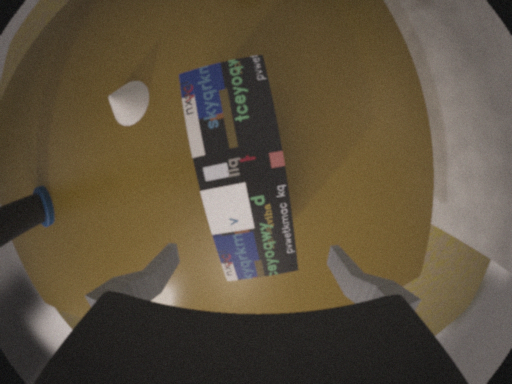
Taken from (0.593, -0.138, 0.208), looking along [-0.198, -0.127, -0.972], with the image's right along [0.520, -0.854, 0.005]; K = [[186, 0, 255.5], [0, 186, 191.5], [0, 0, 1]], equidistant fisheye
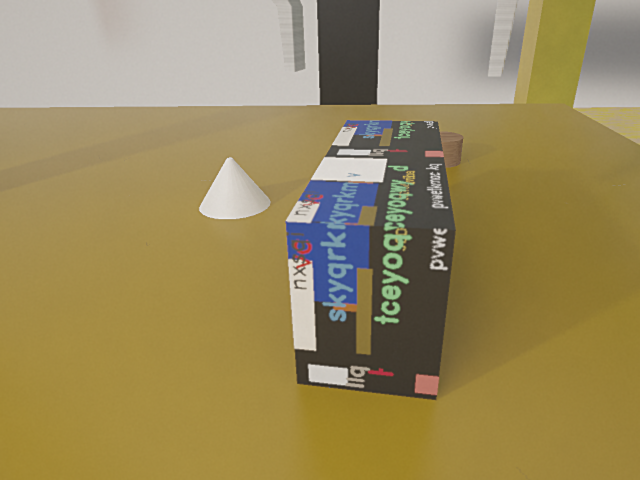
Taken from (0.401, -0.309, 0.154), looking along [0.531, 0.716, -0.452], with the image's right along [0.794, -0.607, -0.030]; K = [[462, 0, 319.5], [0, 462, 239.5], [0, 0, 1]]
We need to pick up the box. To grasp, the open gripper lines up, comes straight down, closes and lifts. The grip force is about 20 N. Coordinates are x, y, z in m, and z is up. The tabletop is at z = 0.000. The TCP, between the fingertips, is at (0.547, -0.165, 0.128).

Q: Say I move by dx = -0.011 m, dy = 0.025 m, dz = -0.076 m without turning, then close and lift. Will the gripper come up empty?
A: Yes

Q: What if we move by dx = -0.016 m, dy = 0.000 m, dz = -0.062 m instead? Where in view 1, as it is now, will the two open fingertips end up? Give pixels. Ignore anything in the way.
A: (197, 228) and (291, 230)

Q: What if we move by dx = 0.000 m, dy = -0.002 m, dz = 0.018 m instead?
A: (168, 275) and (344, 276)

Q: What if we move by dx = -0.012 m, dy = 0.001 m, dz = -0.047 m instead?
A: (193, 231) and (296, 234)

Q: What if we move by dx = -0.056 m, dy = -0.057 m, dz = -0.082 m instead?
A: (235, 273) and (307, 272)

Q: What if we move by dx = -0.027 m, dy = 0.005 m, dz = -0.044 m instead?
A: (181, 244) and (282, 248)

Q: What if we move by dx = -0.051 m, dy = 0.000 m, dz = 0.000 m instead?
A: (157, 301) and (275, 312)

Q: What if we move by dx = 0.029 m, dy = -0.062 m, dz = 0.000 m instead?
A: (306, 265) and (411, 250)

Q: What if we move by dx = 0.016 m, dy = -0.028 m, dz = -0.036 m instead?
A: (243, 228) and (350, 226)
